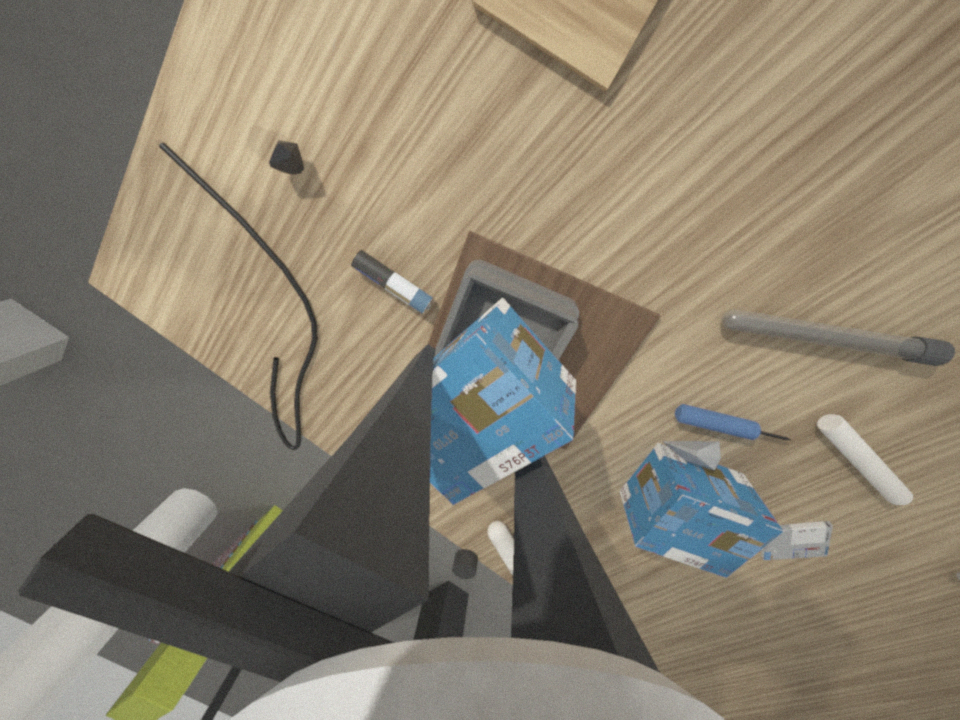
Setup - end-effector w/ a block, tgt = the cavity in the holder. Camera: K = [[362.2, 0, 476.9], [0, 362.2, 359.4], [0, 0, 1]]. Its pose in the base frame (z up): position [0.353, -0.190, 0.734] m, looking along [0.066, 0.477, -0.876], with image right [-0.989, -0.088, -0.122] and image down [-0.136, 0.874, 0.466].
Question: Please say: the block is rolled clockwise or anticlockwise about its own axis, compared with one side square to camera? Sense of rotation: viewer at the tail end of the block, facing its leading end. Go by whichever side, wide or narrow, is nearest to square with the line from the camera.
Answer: clockwise
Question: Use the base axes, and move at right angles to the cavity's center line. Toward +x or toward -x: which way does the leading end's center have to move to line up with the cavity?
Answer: -x
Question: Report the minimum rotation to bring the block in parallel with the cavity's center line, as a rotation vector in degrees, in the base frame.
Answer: [-2, -8, 0]
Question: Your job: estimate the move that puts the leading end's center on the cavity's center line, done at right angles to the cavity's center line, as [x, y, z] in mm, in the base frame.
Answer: [-1.3, 0.4, 0.0]
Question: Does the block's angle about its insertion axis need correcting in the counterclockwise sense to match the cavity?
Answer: Yes.
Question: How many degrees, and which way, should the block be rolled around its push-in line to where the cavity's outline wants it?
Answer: 24° counterclockwise.
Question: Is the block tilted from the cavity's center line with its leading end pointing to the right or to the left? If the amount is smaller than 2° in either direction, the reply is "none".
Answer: right
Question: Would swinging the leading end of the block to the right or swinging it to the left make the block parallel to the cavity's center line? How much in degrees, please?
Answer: left, 8°
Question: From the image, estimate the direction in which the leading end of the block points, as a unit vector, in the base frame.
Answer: [-0.14, 0.03, -0.99]
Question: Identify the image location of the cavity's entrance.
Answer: [496, 357]
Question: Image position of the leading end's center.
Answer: [489, 377]
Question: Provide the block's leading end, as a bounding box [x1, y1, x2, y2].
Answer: [414, 297, 575, 441]
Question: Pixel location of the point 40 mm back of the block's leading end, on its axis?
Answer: [464, 429]
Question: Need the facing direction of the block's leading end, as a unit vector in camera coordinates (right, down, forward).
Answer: [0.26, -0.42, 0.87]
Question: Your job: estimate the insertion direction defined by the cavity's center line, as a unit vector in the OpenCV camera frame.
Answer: [0.12, -0.47, 0.88]
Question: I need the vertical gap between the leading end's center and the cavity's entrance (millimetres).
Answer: 21 mm
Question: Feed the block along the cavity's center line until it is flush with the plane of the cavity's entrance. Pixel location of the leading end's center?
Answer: [493, 356]
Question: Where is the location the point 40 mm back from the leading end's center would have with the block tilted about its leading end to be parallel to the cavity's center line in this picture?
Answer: [479, 434]
